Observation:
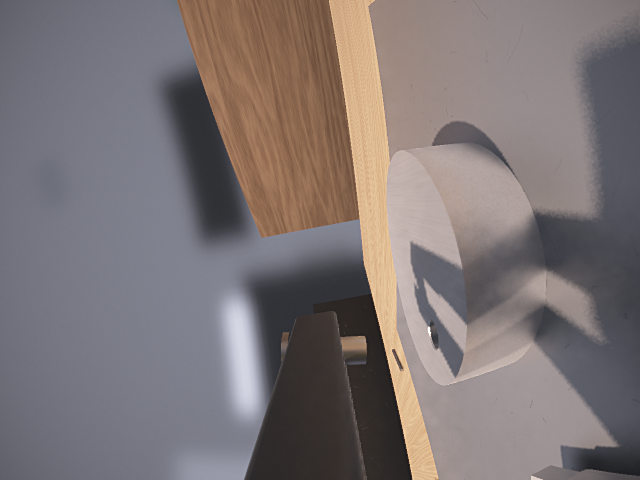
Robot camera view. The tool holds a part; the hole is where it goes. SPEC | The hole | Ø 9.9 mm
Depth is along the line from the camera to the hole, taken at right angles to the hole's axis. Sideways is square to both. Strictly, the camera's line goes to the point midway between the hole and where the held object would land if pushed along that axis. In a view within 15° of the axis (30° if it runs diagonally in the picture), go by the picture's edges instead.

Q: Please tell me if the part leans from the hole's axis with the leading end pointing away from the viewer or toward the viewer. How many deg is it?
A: Away, 6°
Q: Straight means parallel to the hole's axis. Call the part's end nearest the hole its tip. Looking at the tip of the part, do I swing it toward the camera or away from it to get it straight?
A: Toward
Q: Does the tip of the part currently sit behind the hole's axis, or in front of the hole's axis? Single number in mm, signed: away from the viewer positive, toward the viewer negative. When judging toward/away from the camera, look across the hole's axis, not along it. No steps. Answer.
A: 0.1
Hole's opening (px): [433, 334]
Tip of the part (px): [364, 350]
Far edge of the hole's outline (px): [429, 335]
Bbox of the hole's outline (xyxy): [428, 320, 438, 349]
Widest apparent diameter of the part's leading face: 28 px
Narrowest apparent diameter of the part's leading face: 4 px
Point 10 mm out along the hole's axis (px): [404, 341]
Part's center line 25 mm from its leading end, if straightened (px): [288, 361]
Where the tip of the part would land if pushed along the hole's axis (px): [433, 335]
